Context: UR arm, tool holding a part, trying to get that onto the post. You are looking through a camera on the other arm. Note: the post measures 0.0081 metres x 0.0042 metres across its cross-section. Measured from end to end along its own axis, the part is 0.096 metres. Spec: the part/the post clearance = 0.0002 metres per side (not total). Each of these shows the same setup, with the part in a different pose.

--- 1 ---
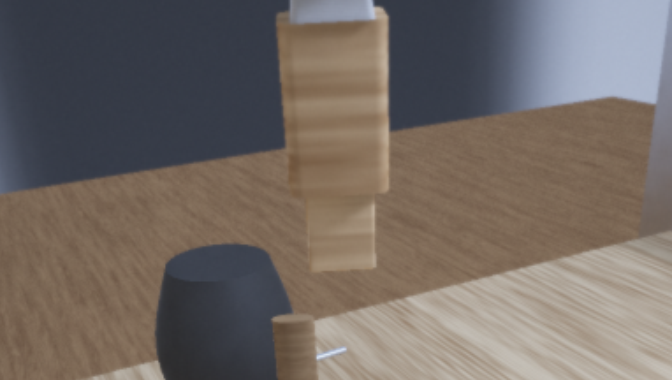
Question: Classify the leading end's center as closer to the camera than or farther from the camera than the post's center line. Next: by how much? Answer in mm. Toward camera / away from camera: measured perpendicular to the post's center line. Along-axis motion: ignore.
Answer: 2.6 mm farther

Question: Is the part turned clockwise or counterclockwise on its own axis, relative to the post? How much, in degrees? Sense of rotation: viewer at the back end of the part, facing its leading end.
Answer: 2 deg counterclockwise

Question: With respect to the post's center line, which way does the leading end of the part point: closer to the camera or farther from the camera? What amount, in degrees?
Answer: 4 deg farther

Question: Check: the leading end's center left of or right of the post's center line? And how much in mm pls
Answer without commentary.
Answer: 10.0 mm right

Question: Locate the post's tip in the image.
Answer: (292, 318)

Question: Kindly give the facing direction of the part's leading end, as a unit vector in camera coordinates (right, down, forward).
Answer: [0.04, 0.85, 0.53]

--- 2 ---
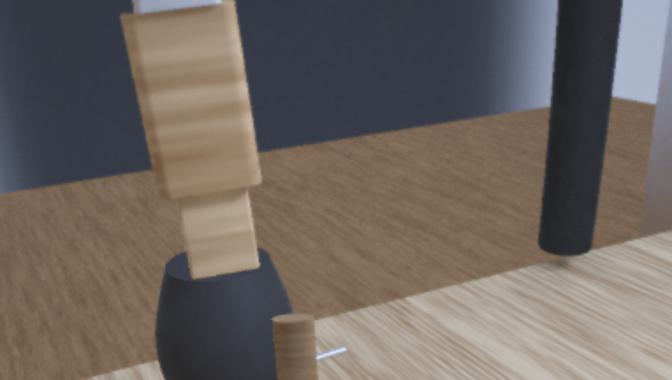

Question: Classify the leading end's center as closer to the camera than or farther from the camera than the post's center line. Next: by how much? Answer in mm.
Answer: 1.5 mm closer

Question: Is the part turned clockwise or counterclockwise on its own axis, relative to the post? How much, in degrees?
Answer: 11 deg counterclockwise

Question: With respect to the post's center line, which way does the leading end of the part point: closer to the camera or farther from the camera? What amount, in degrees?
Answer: 1 deg closer

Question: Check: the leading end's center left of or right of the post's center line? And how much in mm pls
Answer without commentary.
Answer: 11.7 mm left

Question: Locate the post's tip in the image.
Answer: (292, 318)

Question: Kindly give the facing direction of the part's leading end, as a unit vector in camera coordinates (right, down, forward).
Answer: [0.11, 0.89, 0.45]

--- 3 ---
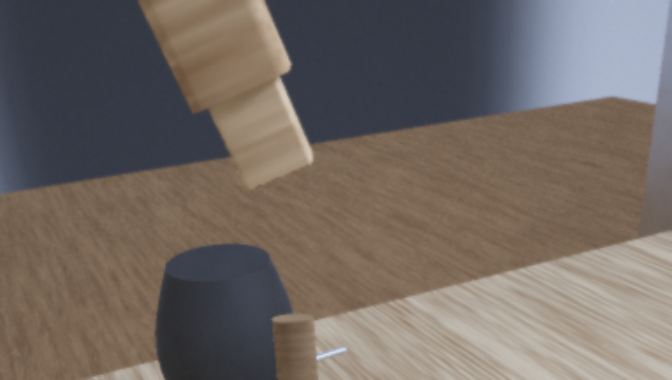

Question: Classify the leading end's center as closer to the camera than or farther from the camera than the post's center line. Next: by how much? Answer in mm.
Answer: 0.0 mm

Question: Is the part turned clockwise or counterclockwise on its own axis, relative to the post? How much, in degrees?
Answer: 0 deg

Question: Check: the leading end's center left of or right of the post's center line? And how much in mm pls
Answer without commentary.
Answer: 0.0 mm

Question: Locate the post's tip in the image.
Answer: (292, 318)

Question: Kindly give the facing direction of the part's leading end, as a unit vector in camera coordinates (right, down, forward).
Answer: [0.38, 0.82, 0.43]

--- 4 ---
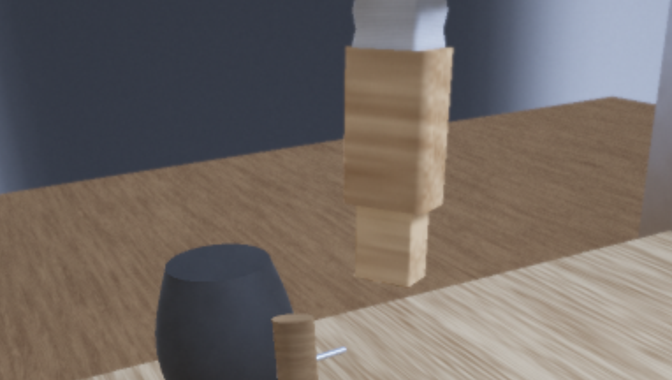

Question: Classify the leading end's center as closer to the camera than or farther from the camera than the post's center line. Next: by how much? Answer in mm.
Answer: 11.1 mm farther

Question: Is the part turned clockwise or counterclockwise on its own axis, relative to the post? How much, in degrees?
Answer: 31 deg clockwise

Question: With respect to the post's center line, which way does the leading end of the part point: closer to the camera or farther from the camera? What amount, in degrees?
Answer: 3 deg closer

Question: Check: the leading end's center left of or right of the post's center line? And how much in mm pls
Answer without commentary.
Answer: 19.5 mm right

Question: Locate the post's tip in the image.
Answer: (292, 318)

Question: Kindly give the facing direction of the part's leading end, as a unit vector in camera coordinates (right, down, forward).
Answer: [-0.01, 0.91, 0.42]

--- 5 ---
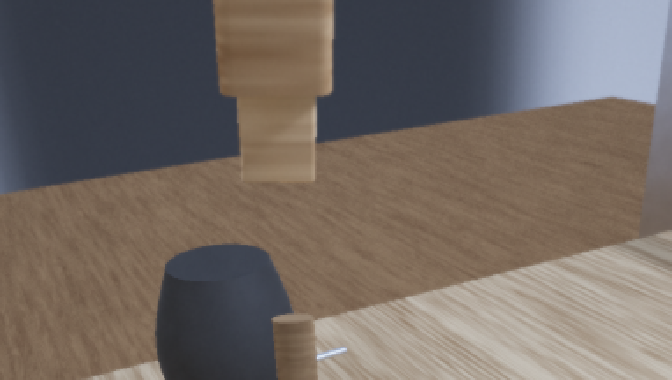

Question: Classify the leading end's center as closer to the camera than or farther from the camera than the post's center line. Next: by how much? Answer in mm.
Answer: 3.3 mm closer

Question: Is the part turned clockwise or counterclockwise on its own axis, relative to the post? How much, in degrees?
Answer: 2 deg counterclockwise

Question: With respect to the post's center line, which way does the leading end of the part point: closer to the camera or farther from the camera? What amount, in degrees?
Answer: 11 deg farther

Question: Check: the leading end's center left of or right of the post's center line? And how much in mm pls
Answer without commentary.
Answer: 0.4 mm left

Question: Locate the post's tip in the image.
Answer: (292, 318)

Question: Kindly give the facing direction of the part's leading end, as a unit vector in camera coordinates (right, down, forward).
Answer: [-0.02, 0.79, 0.61]

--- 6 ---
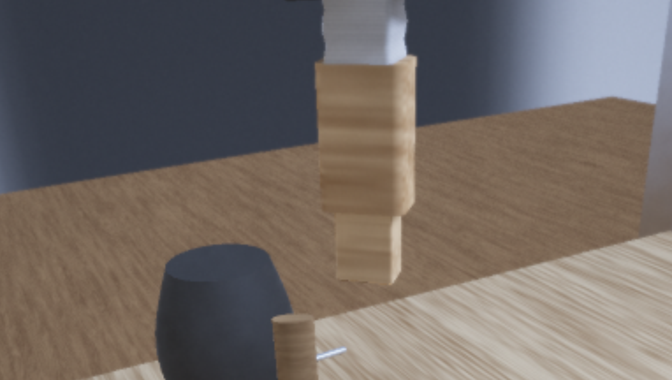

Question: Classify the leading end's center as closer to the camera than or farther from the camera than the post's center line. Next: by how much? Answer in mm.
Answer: 18.8 mm farther

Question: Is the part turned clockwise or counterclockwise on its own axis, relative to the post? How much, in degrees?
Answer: 19 deg clockwise

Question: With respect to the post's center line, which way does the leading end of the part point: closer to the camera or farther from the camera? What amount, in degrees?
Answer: 0 deg

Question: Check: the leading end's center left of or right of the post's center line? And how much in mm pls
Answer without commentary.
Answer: 15.9 mm right

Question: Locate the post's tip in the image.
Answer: (292, 318)

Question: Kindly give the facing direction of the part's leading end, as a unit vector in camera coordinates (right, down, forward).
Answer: [0.03, 0.89, 0.46]

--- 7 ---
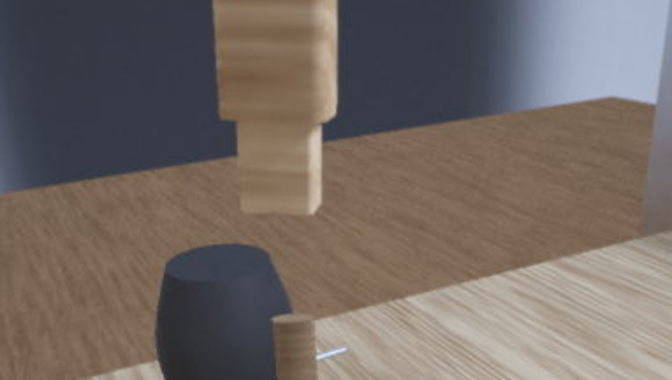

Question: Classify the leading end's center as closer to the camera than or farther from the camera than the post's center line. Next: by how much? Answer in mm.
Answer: 7.2 mm closer

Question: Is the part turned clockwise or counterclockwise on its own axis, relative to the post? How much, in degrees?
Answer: 12 deg clockwise

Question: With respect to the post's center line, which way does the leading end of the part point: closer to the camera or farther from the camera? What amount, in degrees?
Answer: 1 deg closer

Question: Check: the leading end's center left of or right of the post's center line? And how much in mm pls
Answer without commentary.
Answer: 0.4 mm left

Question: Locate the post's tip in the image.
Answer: (292, 318)

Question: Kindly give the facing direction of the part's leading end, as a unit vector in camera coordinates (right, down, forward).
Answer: [-0.01, 0.90, 0.43]

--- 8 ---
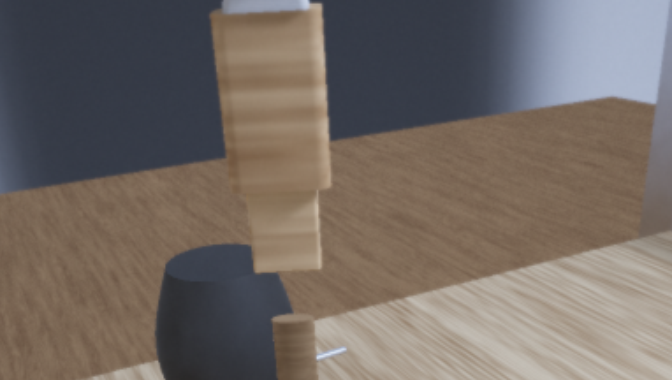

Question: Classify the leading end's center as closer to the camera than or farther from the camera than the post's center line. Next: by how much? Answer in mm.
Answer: 0.0 mm

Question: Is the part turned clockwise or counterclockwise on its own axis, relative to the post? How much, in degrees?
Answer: 0 deg

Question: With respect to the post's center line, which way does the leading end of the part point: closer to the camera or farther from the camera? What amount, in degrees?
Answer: 0 deg

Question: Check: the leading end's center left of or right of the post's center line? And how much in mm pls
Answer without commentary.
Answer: 0.0 mm

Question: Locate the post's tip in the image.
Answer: (292, 318)

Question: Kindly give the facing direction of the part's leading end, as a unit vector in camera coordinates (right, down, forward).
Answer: [0.05, 0.89, 0.46]
